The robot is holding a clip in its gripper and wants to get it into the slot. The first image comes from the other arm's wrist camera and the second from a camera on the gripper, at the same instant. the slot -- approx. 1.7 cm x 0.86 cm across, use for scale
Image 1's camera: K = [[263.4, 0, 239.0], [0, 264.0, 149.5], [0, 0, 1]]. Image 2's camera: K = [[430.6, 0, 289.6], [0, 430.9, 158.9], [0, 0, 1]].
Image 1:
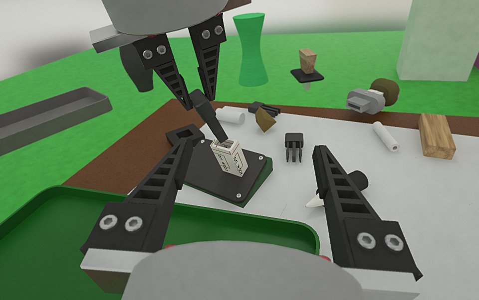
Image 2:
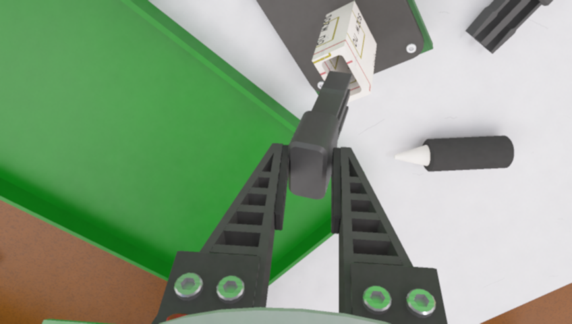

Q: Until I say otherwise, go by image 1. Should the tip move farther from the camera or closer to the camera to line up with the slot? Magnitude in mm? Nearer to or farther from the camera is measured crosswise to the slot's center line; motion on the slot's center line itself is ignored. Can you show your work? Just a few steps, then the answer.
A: Image 1: tip at (220, 136), slot at (223, 142)
Image 2: tip at (339, 90), slot at (341, 77)
Let g be the gap along the axis, d the offset away from image 1's camera, and s the offset to the right in image 1
s ≈ 0.0 mm
In image 1 it looks 5.9 mm out along the axis: 0.71 g + 0.7 d = 5.9
In image 2 it looks 4.6 mm out along the axis: 0.54 g - 0.84 d + 0.04 s = 4.6
Solving: g = 8.4 mm, d = -0.1 mm
Answer: Farther, 0.1 mm

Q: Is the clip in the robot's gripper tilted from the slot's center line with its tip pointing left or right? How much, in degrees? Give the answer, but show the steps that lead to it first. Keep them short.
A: Tip at (220, 136)
30 mm back along its center line: (205, 110)
If it were straight, that would be at (208, 109)
The difference has a component of 3.9 px left
At about 1.35 px/mm, that's 3.9 / 1.35 = 2.9 mm
Its rear end leans asin(2.9 / 30) = 6° that way, so its tip points right
Answer: Right, 6 deg

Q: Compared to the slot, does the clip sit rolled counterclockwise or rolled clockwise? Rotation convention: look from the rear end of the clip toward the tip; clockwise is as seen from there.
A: Clockwise
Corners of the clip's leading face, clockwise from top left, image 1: (213, 134), (221, 129), (228, 138), (220, 143)
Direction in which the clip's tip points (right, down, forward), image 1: [0.34, 0.60, 0.73]
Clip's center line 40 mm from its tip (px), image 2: (309, 165)
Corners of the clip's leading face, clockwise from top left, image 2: (329, 70), (352, 73), (348, 110), (327, 106)
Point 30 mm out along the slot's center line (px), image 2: (330, 129)
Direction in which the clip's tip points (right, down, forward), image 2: [0.29, -0.64, 0.72]
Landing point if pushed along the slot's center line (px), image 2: (341, 77)
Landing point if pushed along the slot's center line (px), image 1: (223, 142)

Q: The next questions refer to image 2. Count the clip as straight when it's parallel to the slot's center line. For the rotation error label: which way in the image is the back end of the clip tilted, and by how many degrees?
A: Left, 5°

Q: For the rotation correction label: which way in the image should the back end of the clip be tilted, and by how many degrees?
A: Right, 5°
